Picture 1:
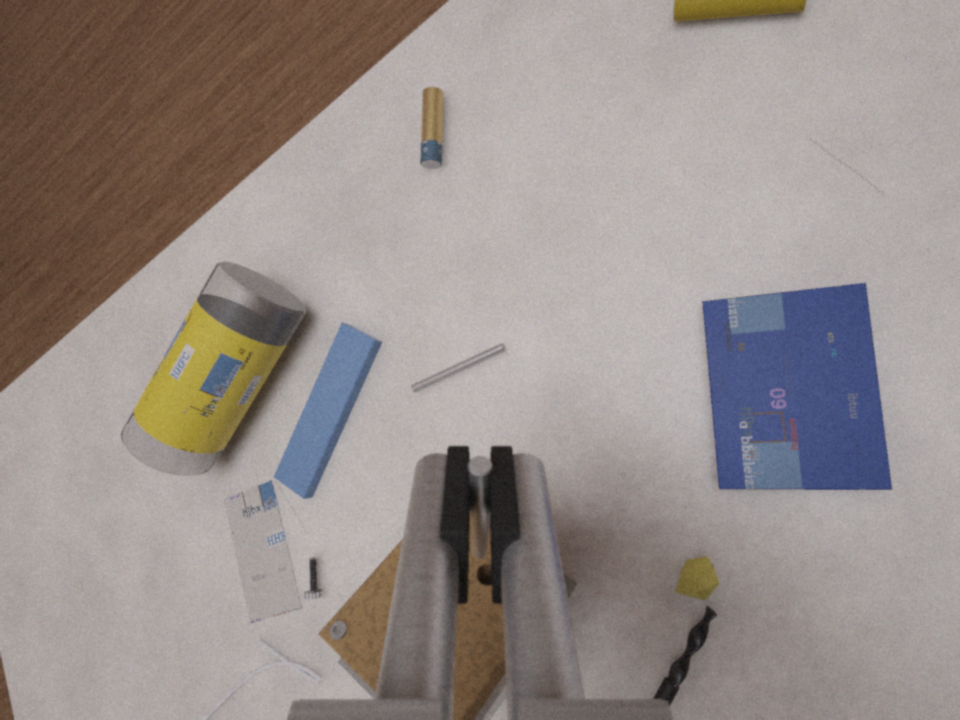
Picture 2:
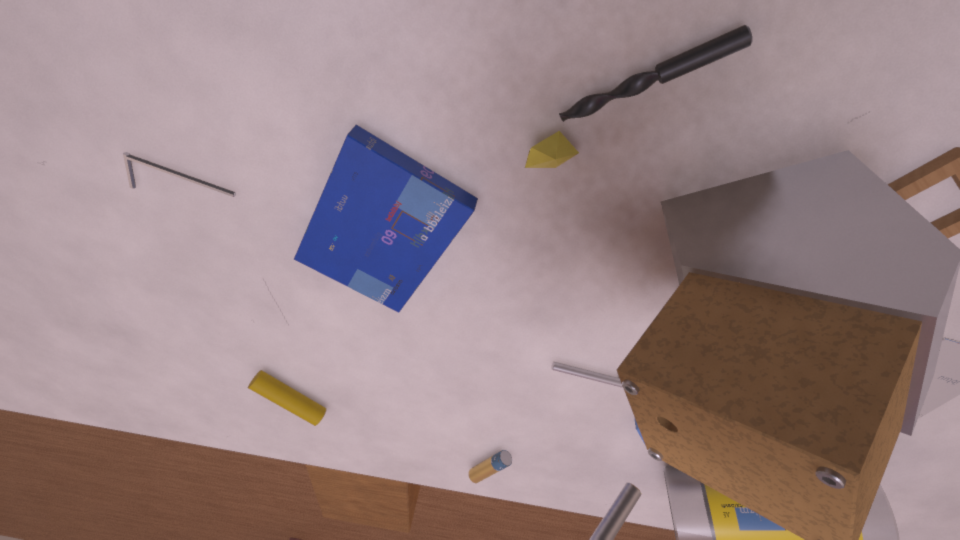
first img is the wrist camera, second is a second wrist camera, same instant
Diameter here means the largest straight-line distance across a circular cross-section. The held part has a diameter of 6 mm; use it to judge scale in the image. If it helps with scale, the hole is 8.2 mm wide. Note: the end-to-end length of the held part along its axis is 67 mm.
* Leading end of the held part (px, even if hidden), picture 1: (480,550)
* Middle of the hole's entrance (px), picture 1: (487,574)
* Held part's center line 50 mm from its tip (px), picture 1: (480,492)
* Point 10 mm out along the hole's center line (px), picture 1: (487,566)
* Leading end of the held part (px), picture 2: (634,487)
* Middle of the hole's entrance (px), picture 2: (666,424)
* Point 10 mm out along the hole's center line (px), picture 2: (653,445)
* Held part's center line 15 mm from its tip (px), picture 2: (610,524)
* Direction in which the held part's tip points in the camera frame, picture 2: [0.66, -0.64, 0.38]
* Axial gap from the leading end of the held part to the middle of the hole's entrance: 26 mm
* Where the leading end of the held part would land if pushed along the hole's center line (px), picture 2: (671,429)
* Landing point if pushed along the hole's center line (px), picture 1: (480,572)

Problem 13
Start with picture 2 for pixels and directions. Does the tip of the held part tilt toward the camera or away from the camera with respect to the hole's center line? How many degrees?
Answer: 0.0 degrees

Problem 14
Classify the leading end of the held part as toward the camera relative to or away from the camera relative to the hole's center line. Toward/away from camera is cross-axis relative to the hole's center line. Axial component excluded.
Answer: Away

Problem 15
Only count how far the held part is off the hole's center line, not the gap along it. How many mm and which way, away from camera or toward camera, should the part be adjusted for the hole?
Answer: 2 mm toward the camera.

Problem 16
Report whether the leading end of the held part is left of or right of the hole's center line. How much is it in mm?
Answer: Right, 2 mm

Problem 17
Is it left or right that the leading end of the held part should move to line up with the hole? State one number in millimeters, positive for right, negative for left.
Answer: -2
